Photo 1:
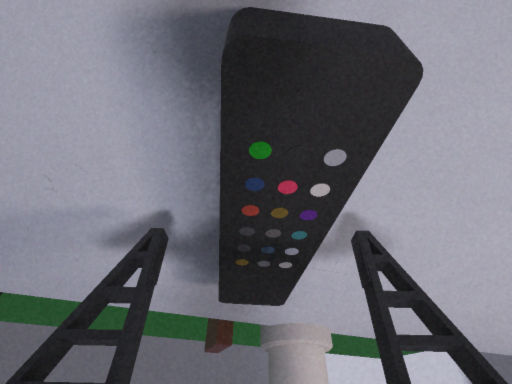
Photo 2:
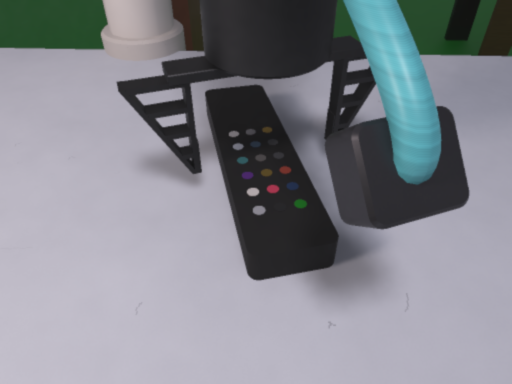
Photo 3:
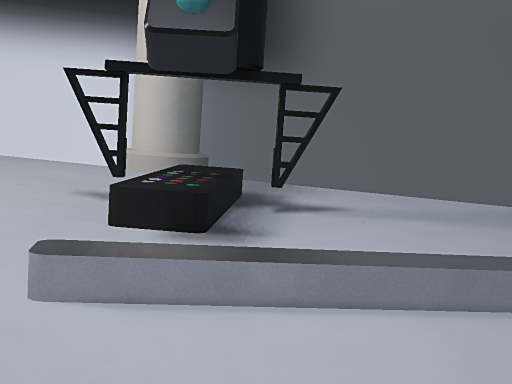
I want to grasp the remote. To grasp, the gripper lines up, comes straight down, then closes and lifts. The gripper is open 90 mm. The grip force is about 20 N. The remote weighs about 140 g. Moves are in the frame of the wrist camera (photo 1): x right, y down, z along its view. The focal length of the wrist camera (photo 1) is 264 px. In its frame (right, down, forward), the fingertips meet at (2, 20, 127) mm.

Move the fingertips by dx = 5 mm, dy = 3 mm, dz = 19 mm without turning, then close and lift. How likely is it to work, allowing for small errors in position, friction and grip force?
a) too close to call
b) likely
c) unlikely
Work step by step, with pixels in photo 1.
Open fingertips: (186, 234) and (349, 236)
Their height above the table: 7 mm
Way in: clear.
The fingers overlap it by 13 mm from their tips.
Width at the pads: 49 mm
Once gripped, the pads press on it about 5° from head-on.
Weight: about 140 g
Center of mass: (269, 228), 11 mm horizontally from the middle of where it's gripped
The pads can hold that.
Answer: b
